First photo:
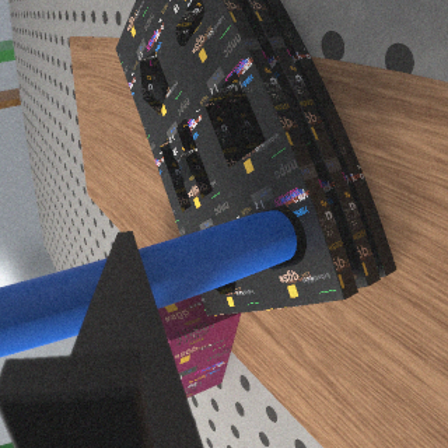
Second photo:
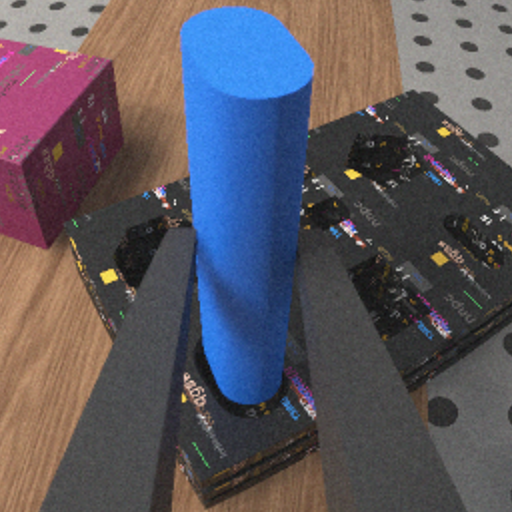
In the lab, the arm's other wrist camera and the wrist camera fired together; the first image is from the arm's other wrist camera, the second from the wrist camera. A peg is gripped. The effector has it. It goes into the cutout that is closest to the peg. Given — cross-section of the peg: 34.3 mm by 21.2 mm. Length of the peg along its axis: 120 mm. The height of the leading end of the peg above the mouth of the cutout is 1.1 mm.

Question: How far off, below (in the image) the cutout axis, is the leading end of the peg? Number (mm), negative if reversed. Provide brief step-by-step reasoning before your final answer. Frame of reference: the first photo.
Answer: Tip at x=270, y=236, cutout at x=276, y=239
Gap along the axis ≈ 1.1 mm
Pushed straight in, it lands at x=271, y=235
Its miss has a component of 5.1 px up in the image
Scale that way ≈ 2.38 px/mm
Offset = 5.1 / 2.38 = 2.1 mm
Answer: -2.1
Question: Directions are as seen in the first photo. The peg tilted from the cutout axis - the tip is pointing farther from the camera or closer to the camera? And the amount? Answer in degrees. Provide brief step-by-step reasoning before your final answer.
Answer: If it were straight, the peg would be seen about 55° from end-on
It's seen about 55° from end-on
Its tail end leans 55 - 55 = 0°
Answer: 0°
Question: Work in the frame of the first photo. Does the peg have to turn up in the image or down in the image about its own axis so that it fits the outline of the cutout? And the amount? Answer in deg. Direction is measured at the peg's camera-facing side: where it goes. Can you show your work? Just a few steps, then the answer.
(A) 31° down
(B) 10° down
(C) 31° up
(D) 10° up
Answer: Across its tip, its midline runs from x=263, y=212 to x=275, y=260
Matched to the cutout, that would run from x=261, y=212 to x=278, y=260
So it's rolled about 10° down in the image
Answer: D
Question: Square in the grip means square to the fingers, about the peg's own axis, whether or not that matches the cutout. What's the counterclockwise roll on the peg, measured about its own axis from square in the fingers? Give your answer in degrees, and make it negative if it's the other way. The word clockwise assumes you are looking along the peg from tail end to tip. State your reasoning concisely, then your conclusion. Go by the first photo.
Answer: Across its tip, its midline runs from x=263, y=212 to x=275, y=260
Square in the fingers, that would run from x=269, y=212 to x=270, y=258
So it's rolled about 20° counterclockwise
Answer: 20
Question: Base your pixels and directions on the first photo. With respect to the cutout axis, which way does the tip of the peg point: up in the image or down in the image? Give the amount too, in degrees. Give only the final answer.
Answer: 0°
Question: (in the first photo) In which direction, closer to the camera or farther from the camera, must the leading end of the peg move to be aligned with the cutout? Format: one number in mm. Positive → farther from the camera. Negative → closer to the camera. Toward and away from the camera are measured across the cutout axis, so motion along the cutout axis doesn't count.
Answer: -2.6
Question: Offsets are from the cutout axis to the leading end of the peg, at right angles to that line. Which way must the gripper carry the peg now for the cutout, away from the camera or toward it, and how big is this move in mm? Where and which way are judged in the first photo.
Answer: Toward the camera, 2.6 mm.
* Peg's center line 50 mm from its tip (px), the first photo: x=164, y=272
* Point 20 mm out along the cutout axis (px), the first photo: x=238, y=253
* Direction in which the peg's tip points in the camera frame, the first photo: [0.92, -0.22, 0.33]
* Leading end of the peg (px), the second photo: x=241, y=359
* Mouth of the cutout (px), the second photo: x=240, y=369
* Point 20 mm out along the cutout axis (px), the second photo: x=240, y=339
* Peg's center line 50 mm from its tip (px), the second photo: x=242, y=269
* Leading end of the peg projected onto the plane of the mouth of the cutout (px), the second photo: x=241, y=361
